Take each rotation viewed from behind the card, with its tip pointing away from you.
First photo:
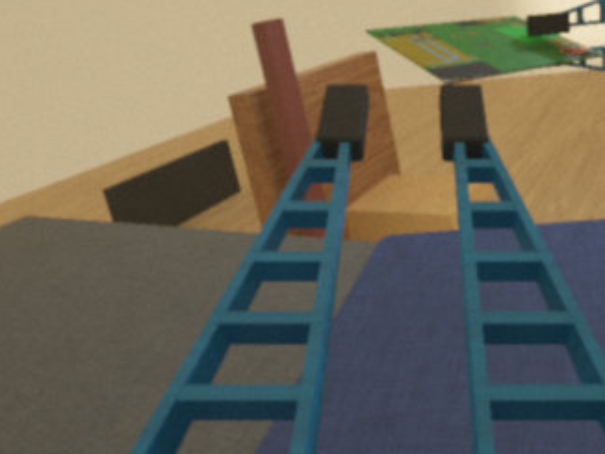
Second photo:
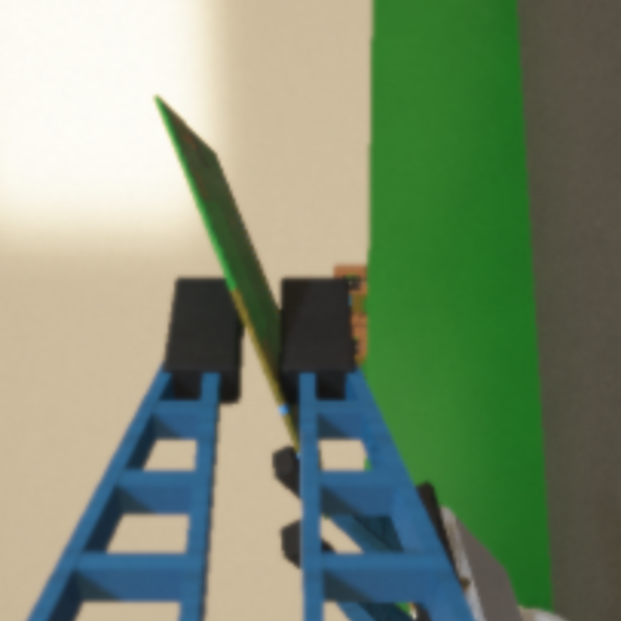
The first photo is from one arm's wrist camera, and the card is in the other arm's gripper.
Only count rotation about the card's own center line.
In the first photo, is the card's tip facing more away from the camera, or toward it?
Toward
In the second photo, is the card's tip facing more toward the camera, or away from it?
Away
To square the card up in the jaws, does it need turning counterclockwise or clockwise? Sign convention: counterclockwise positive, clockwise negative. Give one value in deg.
-22
